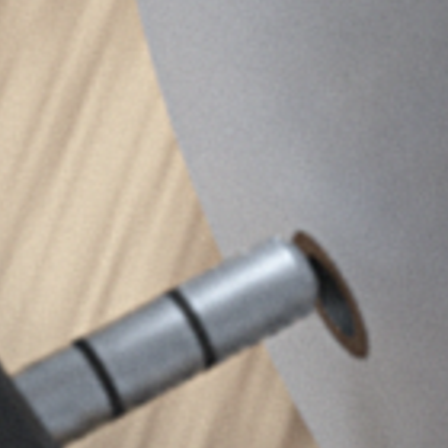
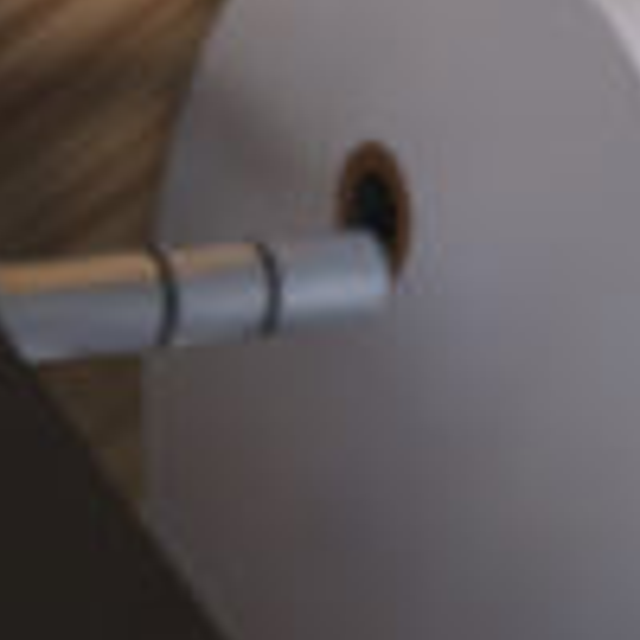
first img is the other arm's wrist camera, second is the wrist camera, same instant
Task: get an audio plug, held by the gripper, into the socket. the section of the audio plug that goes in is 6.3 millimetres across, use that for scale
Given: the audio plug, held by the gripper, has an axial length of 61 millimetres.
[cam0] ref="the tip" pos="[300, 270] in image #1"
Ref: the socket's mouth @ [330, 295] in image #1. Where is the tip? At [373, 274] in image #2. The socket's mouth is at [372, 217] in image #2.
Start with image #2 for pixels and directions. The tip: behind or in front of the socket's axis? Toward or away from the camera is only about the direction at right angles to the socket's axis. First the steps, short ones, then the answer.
Image #2: tip at [373, 274], socket at [372, 217]
Image #1: tip at [300, 270], socket at [330, 295]
Let g be the gap along the axis, d the offset away from image #2's camera, and s the offset downward in image #2
s ≈ 3.9 mm
In image #2 it looks 0.2 mm out along the axis: 0.86 g + 0.51 d - 0.01 s = 0.2
In image #1 it looks -2.6 mm across the axis (down is positive): 0.97 d + 0.25 s = -2.6
Solving: g = 2.5 mm, d = -3.7 mm
Final answer: In front
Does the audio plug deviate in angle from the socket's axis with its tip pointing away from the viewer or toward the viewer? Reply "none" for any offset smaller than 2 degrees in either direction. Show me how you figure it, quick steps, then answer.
If it were straight, the audio plug would be seen about 59° from end-on
It's seen about 59° from end-on
Its back end leans 59 - 59 = 0°
Final answer: none
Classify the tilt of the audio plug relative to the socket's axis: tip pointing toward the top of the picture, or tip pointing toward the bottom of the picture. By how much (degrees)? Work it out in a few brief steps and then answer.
Tip at [373, 274]
20 mm back along its center line: [108, 304]
If it were straight, that would be at [108, 304]
The difference has a component of 0.0 px toward the top of the picture
At about 15.48 px/mm, that's 0.0 / 15.48 = 0.0 mm
Its back end leans asin(0.0 / 20) = 0° that way
Final answer: 0 degrees
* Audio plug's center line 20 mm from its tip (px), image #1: [58, 399]
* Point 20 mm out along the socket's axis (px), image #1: [97, 421]
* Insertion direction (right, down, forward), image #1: [0.83, -0.50, 0.26]
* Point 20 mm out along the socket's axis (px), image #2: [118, 244]
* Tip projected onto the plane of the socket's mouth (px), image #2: [402, 270]
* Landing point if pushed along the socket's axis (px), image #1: [329, 254]
